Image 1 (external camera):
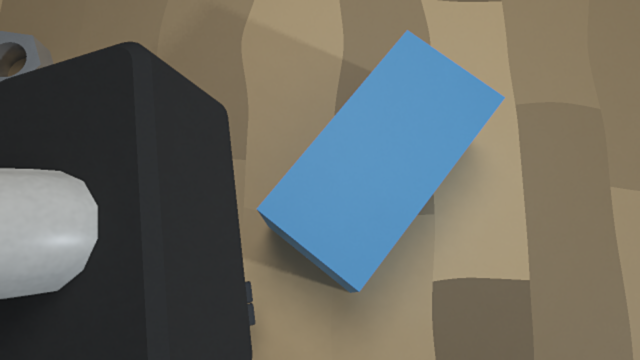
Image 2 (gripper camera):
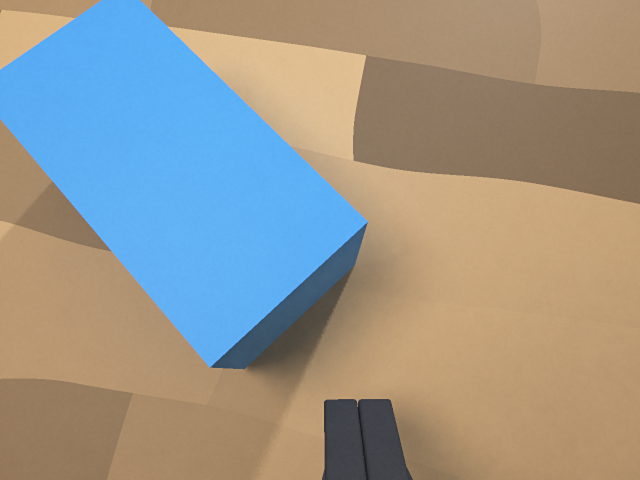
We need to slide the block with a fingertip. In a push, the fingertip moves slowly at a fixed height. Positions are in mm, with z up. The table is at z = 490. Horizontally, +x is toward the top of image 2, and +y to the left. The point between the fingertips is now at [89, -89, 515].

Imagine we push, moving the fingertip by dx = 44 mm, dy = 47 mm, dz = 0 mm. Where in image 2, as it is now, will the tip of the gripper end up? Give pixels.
[206, 263]

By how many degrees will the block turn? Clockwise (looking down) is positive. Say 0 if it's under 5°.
12
